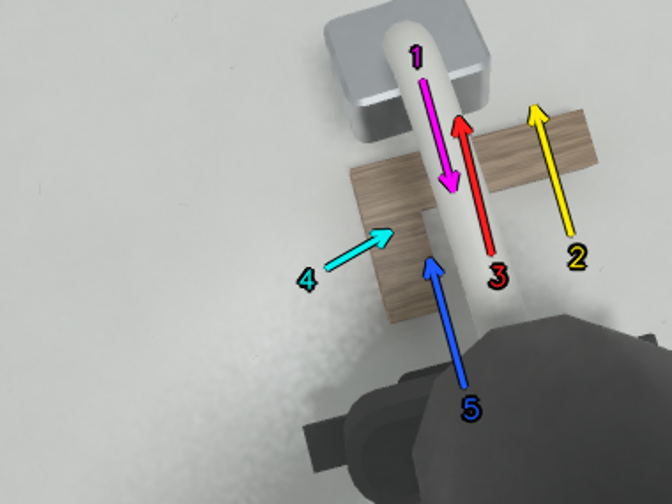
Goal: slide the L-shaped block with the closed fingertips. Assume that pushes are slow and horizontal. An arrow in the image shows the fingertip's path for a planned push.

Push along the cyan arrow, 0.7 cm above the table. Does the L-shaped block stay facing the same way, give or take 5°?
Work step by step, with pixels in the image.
The push goes from (327, 267) to (389, 232).
In the image, it goes mostly right.
The center of mass is at (451, 197).
The push's line passes through the center of mass.
Pushing right, through the center of mass, slides it with almost no turn.
Answer: Yes
